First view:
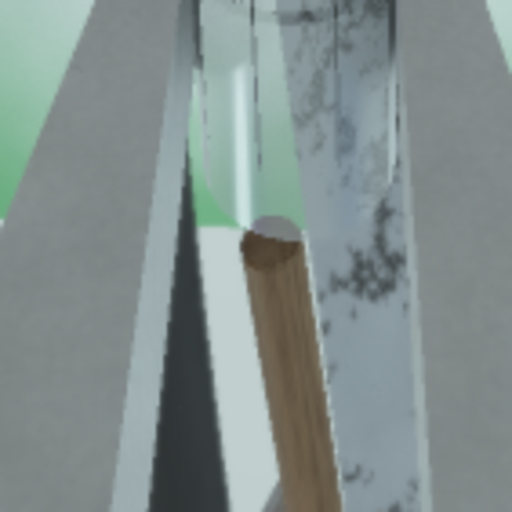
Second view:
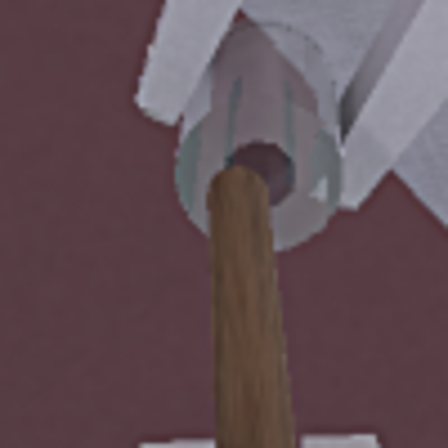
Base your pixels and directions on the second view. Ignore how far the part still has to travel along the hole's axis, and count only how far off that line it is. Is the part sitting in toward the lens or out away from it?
in

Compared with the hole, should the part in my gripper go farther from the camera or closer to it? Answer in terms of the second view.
It should go farther from the camera.

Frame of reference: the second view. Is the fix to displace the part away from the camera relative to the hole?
Yes

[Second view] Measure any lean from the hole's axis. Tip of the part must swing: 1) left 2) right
2

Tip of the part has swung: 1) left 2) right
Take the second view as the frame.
1

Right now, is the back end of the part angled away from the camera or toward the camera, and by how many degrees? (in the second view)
Away from the camera, 4 degrees

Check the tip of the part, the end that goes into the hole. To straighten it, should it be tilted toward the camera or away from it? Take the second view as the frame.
Away from it

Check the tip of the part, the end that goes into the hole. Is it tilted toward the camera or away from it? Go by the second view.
Toward the camera

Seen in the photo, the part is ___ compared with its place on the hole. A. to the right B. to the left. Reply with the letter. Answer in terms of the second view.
B

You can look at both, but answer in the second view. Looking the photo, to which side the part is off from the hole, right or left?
Left
